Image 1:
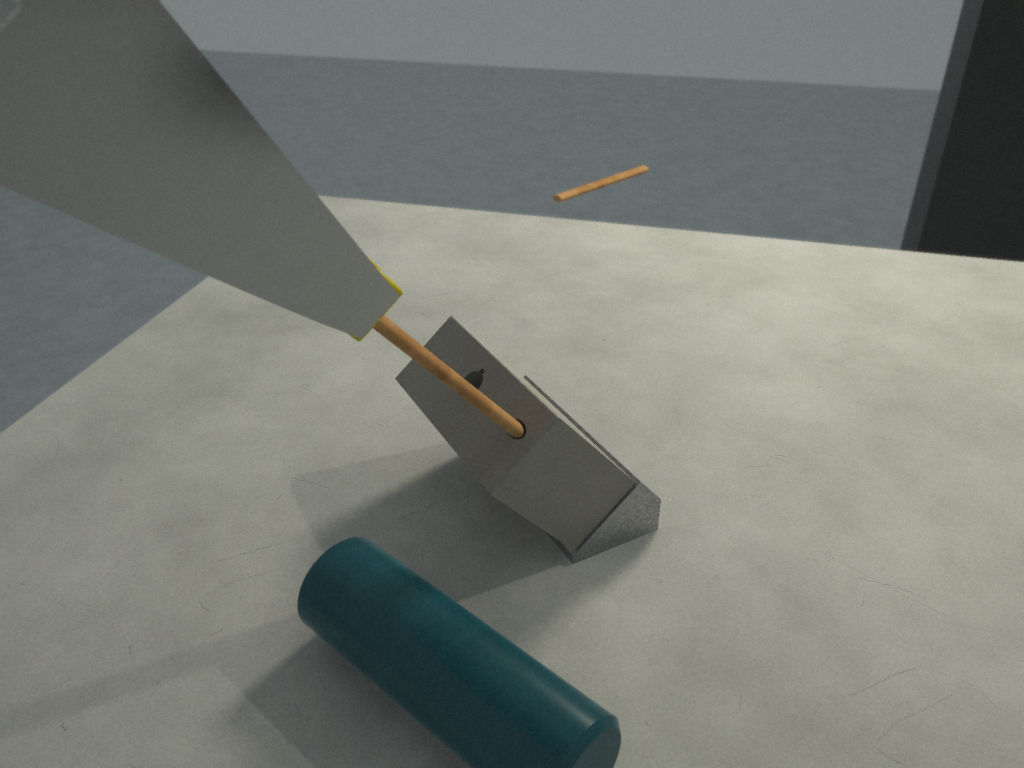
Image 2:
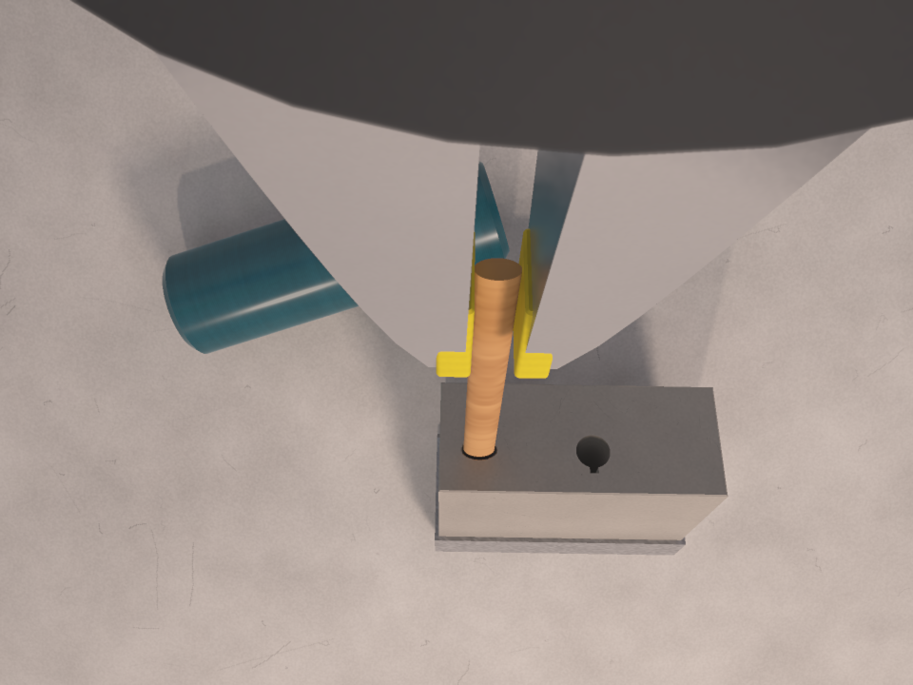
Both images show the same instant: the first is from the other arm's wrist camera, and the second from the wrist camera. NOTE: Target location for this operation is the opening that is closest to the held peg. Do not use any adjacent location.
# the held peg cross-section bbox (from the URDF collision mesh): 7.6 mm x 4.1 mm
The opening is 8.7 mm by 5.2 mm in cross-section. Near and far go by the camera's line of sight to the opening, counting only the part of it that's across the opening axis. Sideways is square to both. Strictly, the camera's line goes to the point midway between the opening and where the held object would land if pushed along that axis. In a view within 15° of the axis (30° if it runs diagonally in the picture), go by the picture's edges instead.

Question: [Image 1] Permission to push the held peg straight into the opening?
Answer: Yes. It's lined up and straight, so guide it straight in.

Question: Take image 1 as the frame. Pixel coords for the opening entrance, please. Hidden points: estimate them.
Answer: (515, 428)

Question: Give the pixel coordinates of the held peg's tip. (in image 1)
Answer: (515, 428)

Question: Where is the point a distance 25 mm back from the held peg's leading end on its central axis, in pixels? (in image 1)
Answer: (462, 387)

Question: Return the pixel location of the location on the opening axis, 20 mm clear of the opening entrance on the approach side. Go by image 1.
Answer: (474, 395)

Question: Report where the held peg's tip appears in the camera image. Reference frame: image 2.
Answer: (478, 448)

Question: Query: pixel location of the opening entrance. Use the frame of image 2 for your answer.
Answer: (479, 449)

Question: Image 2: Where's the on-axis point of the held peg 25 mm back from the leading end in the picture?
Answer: (482, 410)

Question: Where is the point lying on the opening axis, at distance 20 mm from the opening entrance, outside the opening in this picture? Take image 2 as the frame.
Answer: (482, 419)

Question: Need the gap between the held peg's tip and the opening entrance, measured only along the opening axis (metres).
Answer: 0.000 m

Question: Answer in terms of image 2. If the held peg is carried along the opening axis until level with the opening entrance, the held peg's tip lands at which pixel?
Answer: (478, 448)

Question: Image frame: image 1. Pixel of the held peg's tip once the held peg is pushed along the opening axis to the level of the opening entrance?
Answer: (515, 429)

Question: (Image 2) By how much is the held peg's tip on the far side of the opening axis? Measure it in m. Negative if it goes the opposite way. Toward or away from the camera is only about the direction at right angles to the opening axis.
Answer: 0.000

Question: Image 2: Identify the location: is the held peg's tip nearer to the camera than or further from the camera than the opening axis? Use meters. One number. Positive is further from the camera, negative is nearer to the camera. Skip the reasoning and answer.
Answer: 0.000
